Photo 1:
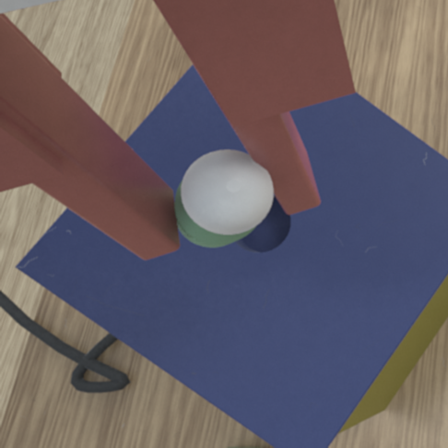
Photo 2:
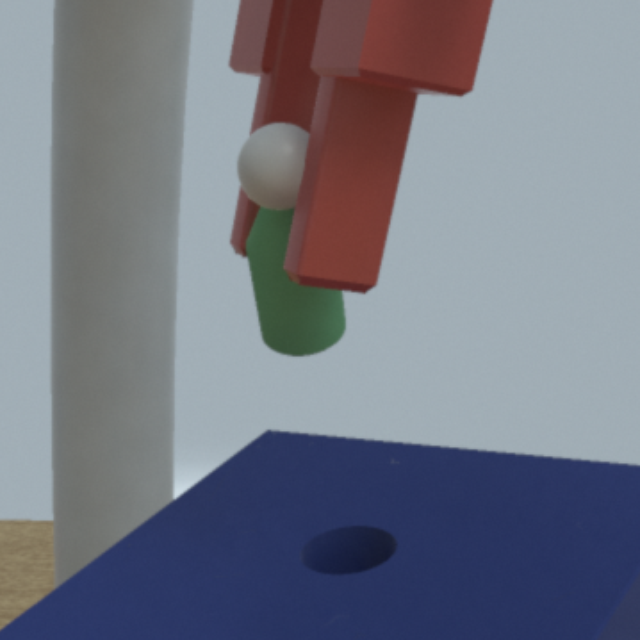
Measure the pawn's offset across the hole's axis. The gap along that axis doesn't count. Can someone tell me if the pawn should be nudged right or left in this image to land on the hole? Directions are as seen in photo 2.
It should be nudged right.
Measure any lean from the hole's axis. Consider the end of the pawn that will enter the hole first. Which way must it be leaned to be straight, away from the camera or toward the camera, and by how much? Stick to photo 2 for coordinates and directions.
Toward the camera, 21°
